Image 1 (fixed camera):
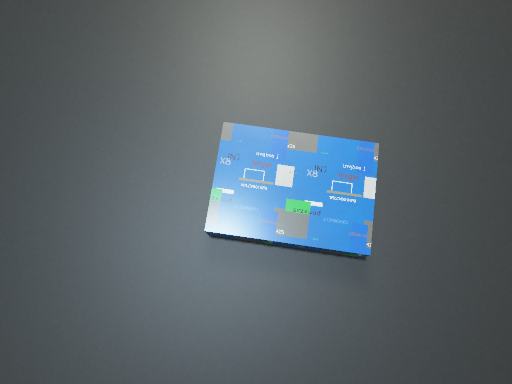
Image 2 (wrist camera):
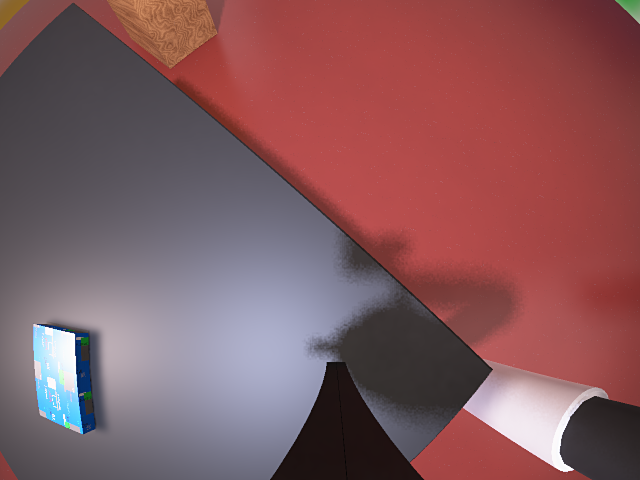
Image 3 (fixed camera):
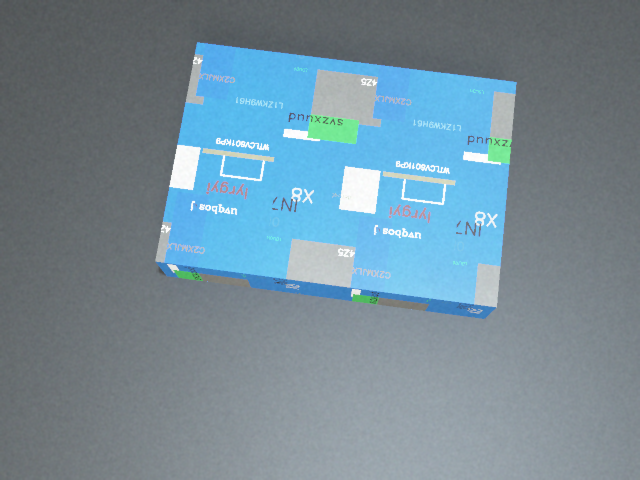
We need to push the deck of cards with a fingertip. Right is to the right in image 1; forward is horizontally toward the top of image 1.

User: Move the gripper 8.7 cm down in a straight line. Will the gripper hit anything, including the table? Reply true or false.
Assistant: true
